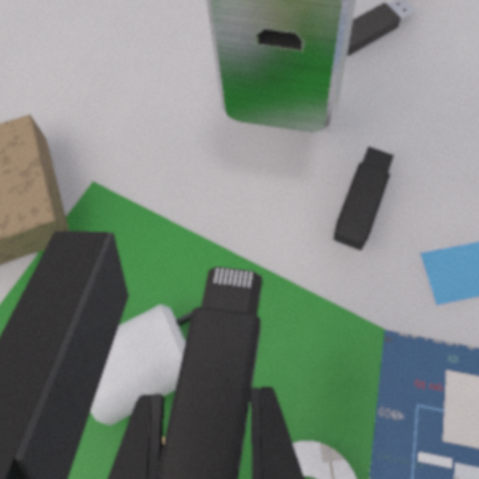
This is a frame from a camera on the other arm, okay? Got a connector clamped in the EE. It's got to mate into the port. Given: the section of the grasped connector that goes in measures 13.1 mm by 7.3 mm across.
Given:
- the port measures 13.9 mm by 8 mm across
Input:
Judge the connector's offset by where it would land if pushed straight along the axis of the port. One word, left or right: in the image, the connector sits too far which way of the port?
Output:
right

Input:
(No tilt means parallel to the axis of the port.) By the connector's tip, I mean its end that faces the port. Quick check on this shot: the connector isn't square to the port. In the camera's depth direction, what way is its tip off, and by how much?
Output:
Away from the camera, 2°

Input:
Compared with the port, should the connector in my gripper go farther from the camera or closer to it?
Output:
It should go farther from the camera.

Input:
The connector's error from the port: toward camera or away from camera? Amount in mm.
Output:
Toward camera, 2 mm.

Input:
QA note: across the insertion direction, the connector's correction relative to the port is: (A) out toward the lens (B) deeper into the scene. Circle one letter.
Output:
B
